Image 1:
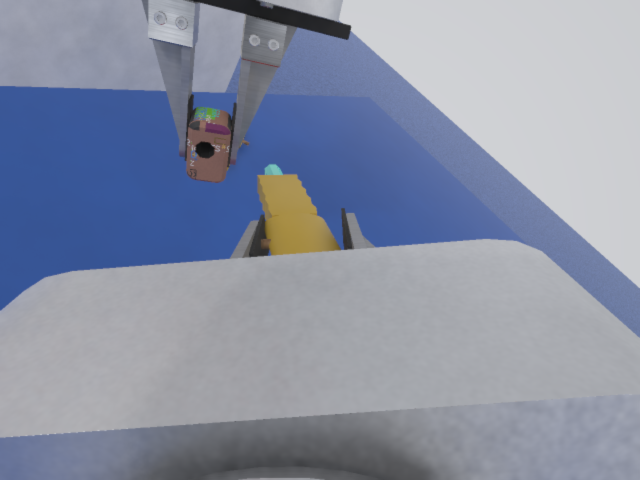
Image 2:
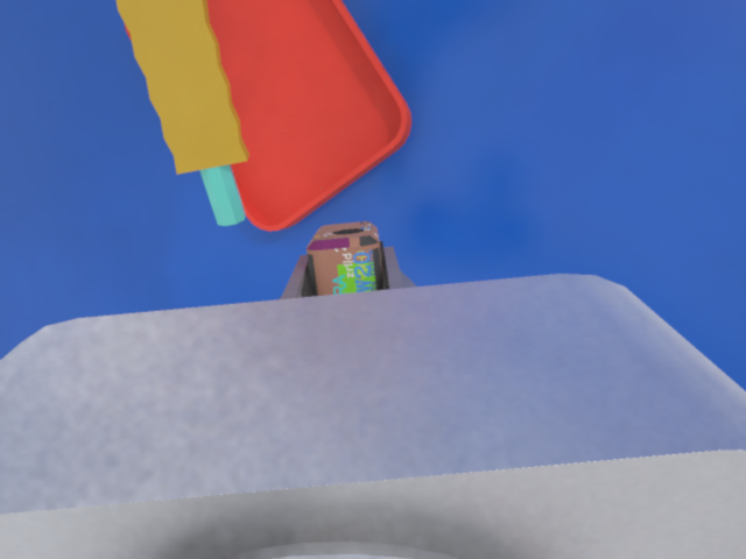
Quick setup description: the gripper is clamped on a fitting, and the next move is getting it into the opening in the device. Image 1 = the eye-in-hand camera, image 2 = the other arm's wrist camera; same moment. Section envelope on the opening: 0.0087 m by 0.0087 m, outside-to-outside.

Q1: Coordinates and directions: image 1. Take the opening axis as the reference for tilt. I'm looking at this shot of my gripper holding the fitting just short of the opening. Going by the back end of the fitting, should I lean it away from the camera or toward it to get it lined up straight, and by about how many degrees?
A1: Away from the camera, 12.8°
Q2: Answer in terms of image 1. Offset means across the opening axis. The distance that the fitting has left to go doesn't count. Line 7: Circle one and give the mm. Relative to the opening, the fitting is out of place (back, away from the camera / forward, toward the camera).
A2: Back, away from the camera, 5.7 mm
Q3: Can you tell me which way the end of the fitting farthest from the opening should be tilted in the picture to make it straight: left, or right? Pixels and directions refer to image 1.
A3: Left
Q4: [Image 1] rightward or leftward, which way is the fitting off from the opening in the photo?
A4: rightward
